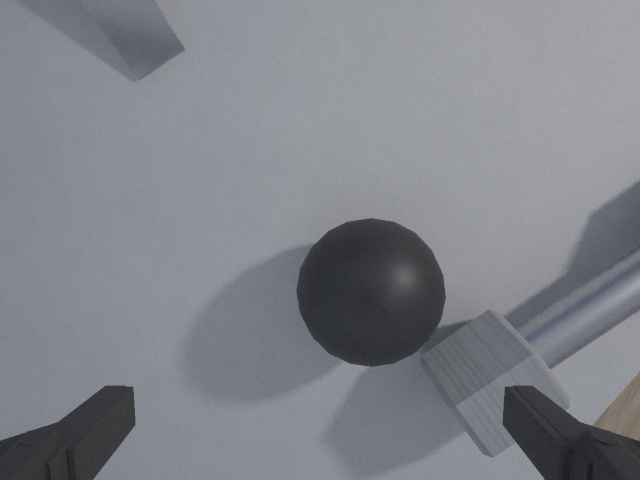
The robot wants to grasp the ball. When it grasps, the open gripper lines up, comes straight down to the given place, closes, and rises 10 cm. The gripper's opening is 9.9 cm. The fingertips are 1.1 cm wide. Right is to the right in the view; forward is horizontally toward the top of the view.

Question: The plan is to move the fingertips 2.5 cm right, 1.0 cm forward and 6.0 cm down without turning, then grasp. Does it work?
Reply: No

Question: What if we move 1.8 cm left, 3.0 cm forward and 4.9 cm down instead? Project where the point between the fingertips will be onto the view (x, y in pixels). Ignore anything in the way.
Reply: (272, 261)

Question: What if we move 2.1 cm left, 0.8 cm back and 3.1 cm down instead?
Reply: (257, 379)

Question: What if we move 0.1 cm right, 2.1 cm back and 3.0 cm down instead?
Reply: (322, 416)

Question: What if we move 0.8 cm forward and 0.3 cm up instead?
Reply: (319, 381)
